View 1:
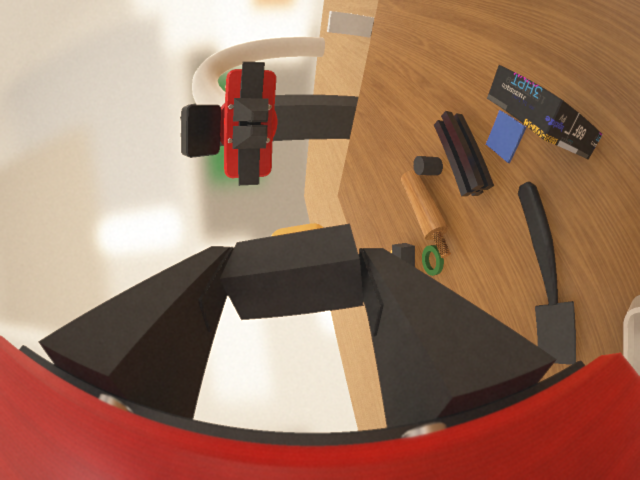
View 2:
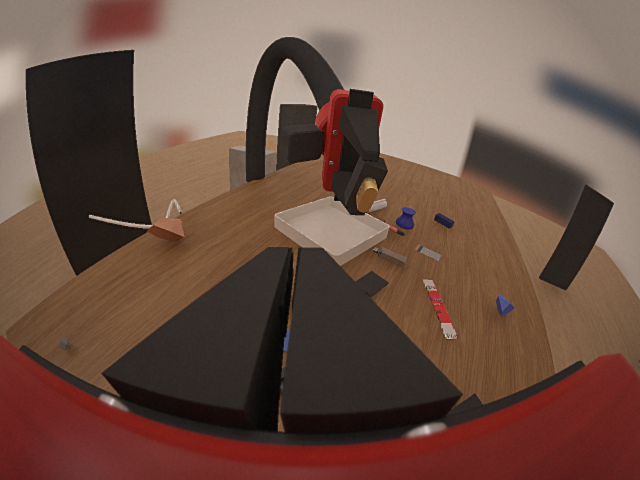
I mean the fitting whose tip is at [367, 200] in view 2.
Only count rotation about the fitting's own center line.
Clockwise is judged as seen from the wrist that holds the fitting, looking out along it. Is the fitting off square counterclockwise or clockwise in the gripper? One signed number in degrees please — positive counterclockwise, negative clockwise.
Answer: 11
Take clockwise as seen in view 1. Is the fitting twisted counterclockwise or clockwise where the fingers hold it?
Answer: counterclockwise
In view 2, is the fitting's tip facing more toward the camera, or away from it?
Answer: toward
